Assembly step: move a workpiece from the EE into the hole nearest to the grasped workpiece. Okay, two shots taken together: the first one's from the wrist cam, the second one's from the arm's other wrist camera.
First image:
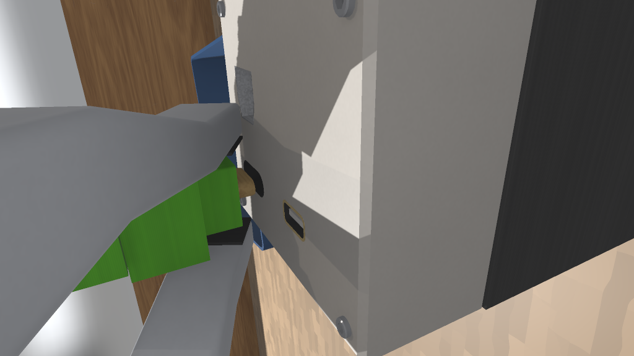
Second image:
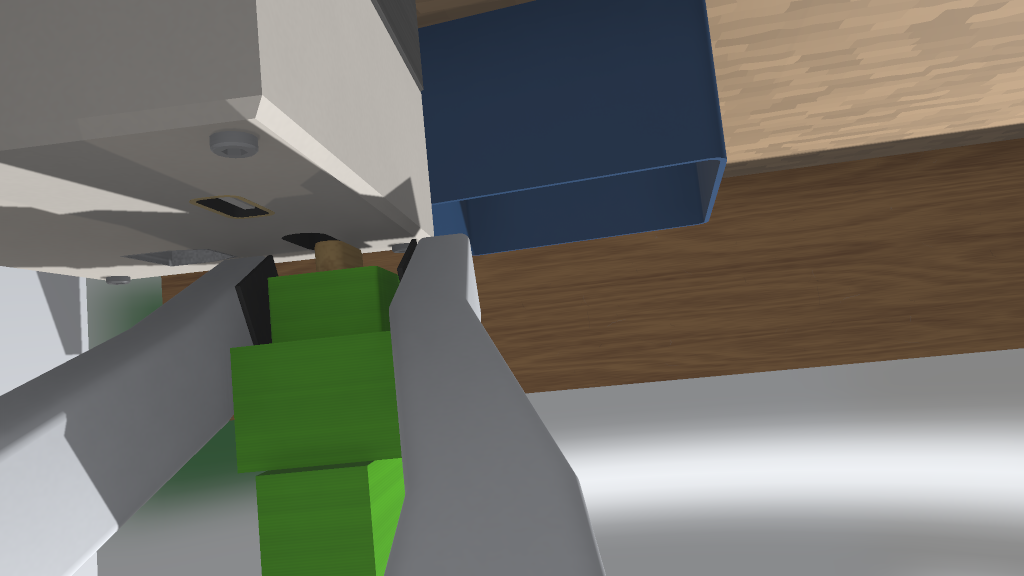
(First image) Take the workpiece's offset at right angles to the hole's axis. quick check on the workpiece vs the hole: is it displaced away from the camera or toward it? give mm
away from the camera, 5.2 mm

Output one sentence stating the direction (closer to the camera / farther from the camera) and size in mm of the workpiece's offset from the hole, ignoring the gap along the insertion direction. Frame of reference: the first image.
The workpiece is 5.2 mm farther from the camera.

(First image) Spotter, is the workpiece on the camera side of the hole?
No
